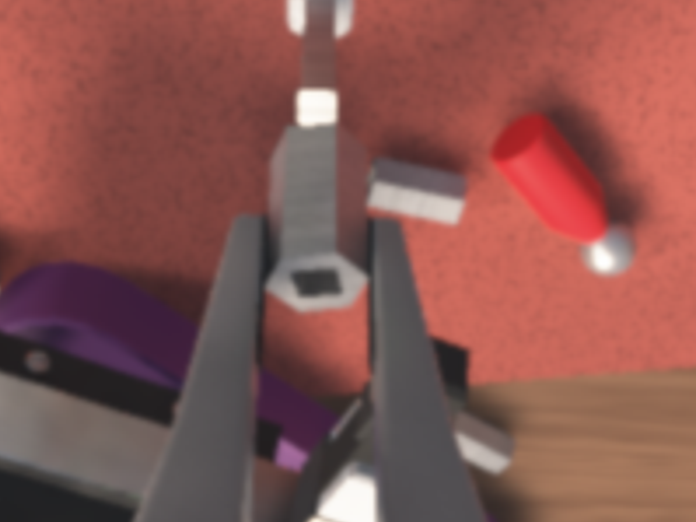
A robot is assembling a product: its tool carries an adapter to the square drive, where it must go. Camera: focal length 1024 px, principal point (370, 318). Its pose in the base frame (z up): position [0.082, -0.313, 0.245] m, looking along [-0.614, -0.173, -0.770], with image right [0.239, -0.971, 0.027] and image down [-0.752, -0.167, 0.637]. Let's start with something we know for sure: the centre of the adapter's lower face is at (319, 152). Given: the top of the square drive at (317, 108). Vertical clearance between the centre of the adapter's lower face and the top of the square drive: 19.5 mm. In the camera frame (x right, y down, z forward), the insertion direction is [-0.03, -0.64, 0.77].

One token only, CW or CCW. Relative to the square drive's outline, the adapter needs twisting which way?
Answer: CW
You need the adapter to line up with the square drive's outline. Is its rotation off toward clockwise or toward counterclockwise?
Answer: It's off toward counterclockwise.
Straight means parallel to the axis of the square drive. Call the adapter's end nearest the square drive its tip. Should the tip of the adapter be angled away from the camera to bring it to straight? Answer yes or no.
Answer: yes
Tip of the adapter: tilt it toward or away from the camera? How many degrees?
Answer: Away, 16.2°
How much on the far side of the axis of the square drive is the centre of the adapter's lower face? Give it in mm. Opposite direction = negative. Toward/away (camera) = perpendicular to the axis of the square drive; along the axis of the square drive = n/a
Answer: -2.8
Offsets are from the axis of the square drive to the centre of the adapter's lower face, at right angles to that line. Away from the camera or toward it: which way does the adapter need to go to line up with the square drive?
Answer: away
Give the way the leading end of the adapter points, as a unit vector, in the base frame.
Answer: [0.27, 0.06, -0.96]
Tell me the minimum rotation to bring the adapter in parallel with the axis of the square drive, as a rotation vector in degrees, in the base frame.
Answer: [-3, 16, 0]
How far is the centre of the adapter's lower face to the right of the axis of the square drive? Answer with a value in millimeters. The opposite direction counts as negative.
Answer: 0.4
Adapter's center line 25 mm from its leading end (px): (317, 280)
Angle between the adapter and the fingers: 0.0°
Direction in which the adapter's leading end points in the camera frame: [-0.02, -0.83, 0.56]
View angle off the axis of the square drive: 28.0°
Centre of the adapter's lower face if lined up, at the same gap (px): (316, 167)
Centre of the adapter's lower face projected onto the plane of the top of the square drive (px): (320, 93)
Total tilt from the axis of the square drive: 16.2°
